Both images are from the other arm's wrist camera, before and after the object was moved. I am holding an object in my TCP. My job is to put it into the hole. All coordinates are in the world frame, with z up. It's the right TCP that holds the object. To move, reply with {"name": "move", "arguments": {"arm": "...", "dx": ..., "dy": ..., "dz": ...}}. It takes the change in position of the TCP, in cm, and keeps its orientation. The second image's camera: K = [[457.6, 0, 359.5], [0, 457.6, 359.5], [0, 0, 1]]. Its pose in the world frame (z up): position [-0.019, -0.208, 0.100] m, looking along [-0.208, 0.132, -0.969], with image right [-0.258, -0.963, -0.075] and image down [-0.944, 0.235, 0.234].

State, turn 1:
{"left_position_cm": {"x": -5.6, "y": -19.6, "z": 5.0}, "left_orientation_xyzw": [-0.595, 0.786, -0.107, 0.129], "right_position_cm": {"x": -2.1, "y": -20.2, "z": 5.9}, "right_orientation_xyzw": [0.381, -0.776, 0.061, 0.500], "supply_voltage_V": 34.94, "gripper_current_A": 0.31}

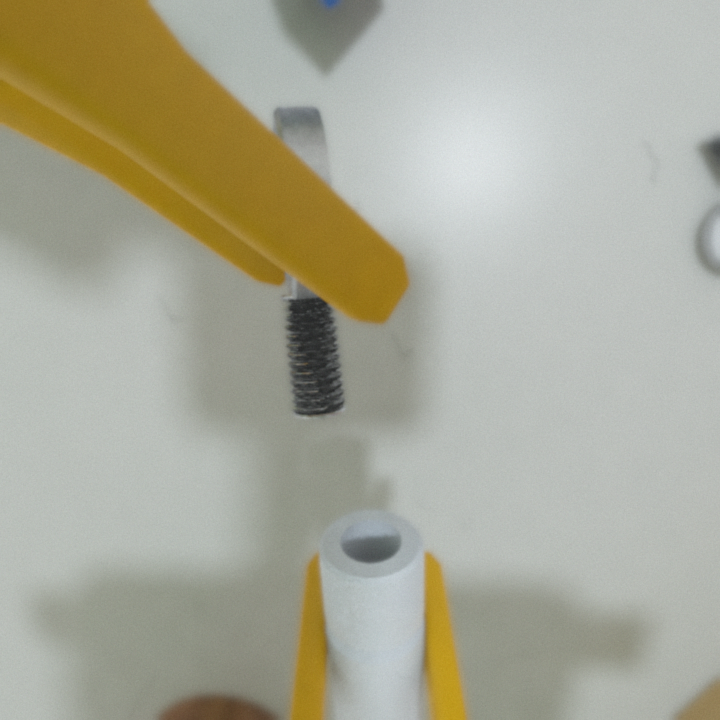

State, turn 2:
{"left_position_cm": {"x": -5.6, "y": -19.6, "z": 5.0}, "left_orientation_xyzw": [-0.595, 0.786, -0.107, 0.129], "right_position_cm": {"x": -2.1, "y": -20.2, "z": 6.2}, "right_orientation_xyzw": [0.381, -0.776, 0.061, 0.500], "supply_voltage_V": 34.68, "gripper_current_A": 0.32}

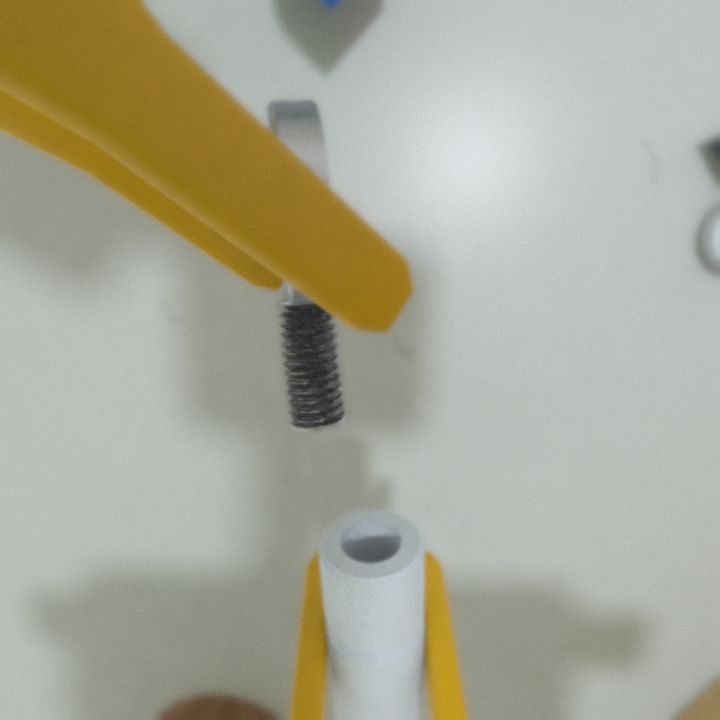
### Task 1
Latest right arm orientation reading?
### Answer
[0.381, -0.776, 0.061, 0.500]
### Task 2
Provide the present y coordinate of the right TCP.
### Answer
-20.2 cm
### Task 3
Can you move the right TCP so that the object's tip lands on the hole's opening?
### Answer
{"name": "move", "arguments": {"arm": "right", "dx": -1.4, "dy": -0.1, "dz": -0.3}}
